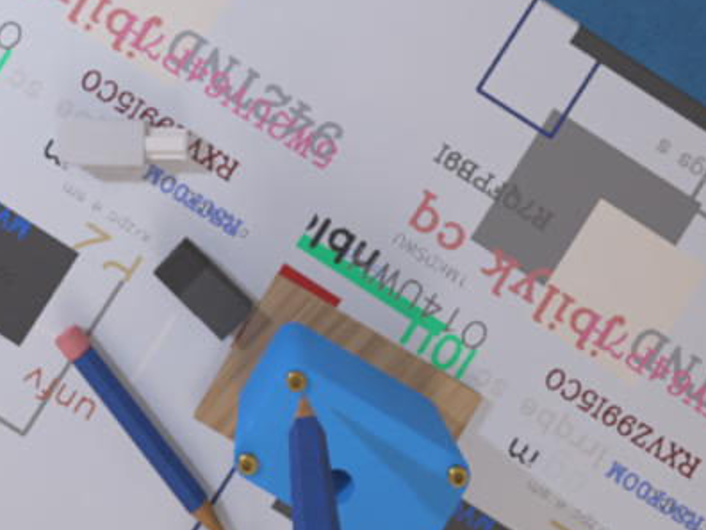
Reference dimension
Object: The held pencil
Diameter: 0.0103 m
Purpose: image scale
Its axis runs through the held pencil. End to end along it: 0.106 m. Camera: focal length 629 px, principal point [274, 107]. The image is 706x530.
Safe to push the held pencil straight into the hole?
Not yet. Shift the held pencil 6.1 mm right and 34.4 mm away from the camera. Then guide it straight in.
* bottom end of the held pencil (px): [303, 395]
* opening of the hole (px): [336, 486]
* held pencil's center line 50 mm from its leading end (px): [313, 494]
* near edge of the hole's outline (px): [334, 468]
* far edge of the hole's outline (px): [339, 504]
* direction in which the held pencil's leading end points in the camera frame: [0.00, 0.00, 1.00]
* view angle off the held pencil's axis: 25°
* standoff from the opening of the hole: 7.8 mm
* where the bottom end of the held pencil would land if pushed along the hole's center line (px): [301, 384]
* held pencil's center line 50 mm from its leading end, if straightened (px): [315, 495]
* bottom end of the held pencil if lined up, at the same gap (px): [339, 502]
